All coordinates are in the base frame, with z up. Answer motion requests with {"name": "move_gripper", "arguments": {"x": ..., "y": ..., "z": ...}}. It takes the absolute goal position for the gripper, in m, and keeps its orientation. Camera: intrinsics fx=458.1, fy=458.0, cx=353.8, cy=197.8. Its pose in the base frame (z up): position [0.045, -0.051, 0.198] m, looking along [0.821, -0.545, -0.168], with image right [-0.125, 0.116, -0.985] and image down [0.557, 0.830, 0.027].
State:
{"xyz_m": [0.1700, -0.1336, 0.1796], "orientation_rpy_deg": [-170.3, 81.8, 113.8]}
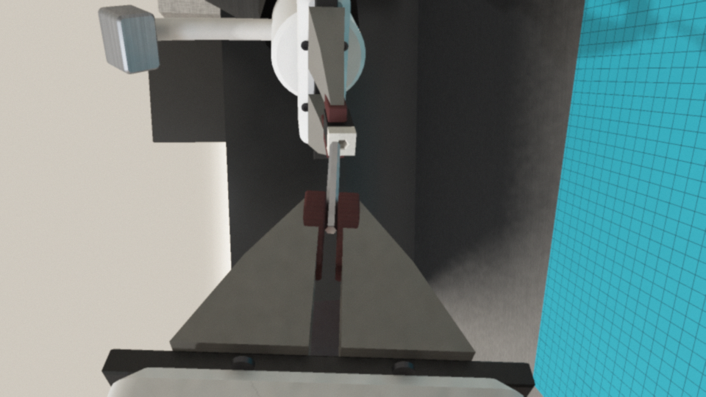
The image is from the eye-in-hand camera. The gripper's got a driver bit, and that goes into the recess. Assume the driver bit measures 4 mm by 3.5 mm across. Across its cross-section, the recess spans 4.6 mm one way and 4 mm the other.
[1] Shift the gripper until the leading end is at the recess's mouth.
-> {"name": "move_gripper", "arguments": {"x": 0.1787, "y": -0.1411, "z": 0.1752}}
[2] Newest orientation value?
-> [-170.3, 81.8, 113.8]
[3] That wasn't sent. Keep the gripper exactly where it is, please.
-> {"name": "move_gripper", "arguments": {"x": 0.1700, "y": -0.1336, "z": 0.1796}}
